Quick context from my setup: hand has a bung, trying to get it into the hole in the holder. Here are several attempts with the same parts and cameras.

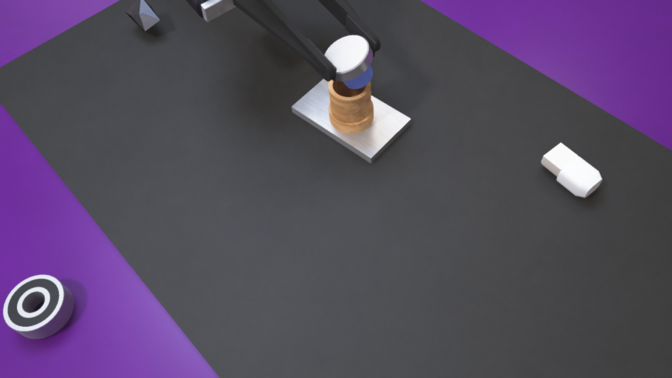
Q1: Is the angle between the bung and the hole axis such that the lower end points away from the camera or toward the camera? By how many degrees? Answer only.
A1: 1° away

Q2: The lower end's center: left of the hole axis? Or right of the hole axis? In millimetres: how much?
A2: 7.8 mm right

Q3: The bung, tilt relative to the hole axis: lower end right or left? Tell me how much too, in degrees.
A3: 20° right

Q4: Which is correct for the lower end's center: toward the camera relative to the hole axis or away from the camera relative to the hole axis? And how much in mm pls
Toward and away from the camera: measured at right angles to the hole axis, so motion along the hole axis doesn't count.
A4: 0.2 mm away

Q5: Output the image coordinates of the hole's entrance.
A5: (349,84)

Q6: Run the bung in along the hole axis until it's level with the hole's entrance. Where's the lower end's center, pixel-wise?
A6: (359,83)

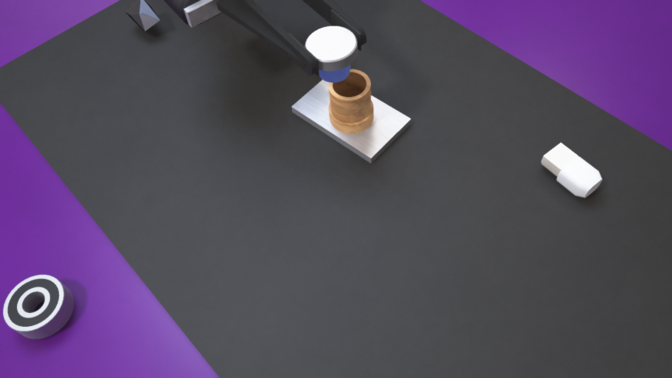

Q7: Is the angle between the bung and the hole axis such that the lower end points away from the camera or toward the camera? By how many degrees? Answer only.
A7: 1° toward

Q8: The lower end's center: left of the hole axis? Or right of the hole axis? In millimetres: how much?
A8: 10.9 mm left

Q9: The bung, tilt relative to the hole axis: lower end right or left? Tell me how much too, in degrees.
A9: 2° right

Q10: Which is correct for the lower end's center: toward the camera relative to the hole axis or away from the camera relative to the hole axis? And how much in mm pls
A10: 9.4 mm toward

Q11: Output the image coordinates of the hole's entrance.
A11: (349,84)

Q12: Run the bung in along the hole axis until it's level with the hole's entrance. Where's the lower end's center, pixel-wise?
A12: (336,94)

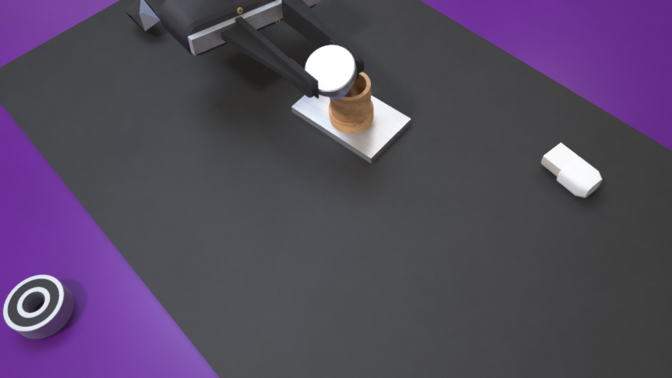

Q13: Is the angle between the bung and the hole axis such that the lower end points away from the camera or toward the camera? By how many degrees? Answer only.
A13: 17° away

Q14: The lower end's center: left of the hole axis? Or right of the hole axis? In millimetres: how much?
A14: 10.5 mm left

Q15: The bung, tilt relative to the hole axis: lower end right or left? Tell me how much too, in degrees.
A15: 7° right

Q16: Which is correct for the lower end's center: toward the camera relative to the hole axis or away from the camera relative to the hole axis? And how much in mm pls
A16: 11.0 mm toward

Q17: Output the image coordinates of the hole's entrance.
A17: (349,84)

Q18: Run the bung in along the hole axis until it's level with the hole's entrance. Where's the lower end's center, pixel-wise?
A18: (337,95)

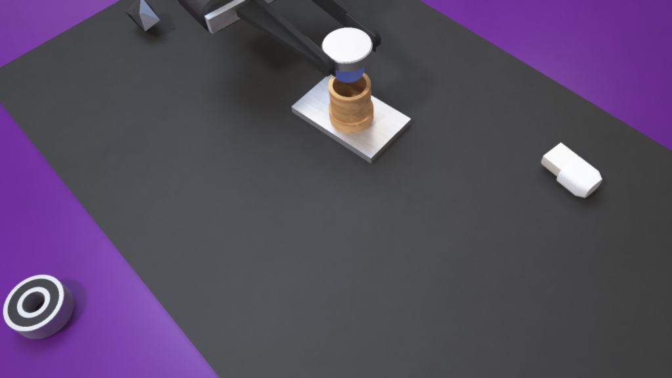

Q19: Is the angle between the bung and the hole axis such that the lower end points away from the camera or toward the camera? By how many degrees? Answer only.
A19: 0°

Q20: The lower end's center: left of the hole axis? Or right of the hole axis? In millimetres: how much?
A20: 0.0 mm

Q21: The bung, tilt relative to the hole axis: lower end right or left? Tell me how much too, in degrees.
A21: 0°

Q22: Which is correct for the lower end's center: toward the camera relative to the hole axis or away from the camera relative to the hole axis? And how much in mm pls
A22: 0.1 mm toward

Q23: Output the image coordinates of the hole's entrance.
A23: (349,84)

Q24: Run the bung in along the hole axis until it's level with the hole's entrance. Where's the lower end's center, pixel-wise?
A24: (349,84)

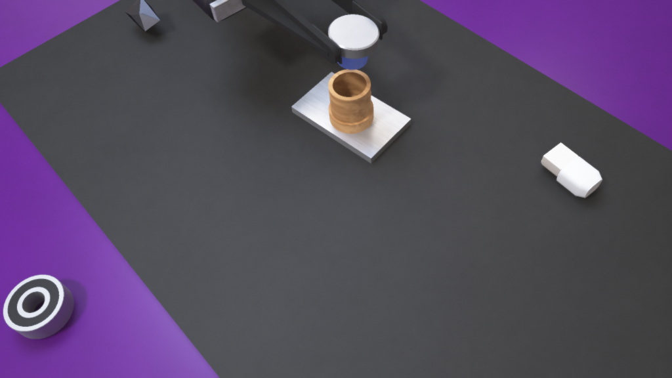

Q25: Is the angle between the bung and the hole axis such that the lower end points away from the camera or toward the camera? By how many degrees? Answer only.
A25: 1° away

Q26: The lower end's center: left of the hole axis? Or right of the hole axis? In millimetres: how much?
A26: 3.2 mm right

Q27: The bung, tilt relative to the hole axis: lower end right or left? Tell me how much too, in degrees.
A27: 5° left

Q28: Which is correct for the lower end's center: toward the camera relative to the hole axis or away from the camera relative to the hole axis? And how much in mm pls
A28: 6.1 mm away

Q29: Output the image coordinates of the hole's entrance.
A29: (349,84)

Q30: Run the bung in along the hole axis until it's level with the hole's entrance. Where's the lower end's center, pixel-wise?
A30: (353,78)

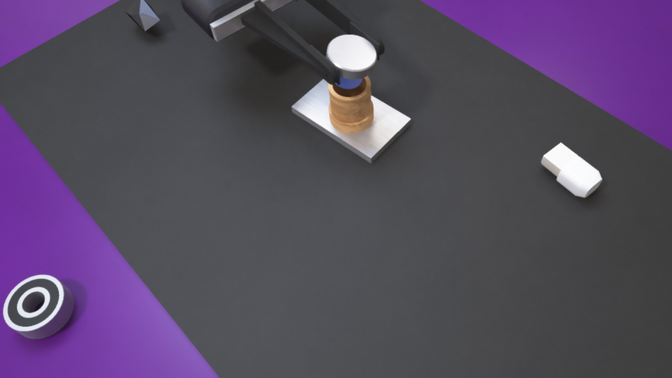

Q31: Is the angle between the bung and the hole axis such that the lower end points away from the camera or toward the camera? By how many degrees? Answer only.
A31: 2° away

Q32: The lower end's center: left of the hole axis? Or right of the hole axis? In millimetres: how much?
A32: 1.6 mm left

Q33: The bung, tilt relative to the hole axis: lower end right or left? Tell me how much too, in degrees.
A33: 11° left

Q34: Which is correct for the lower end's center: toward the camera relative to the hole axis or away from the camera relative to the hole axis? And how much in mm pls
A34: 1.5 mm toward

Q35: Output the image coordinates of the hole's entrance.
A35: (349,84)

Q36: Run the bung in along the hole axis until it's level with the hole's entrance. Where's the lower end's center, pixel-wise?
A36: (347,85)
